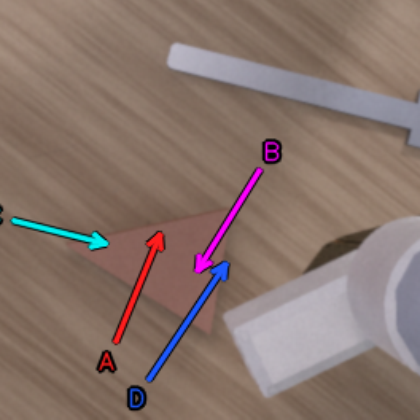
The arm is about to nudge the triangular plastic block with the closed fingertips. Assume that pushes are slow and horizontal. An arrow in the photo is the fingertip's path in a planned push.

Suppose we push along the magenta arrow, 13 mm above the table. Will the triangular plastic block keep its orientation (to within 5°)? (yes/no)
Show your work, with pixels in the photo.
The push goes from (259, 170) to (198, 270).
In the photo, it goes mostly down.
The center of mass is at (168, 261).
The push's line passes right of the center of mass.
Pushing down, right of the center of mass, turns it clockwise.
Answer: no
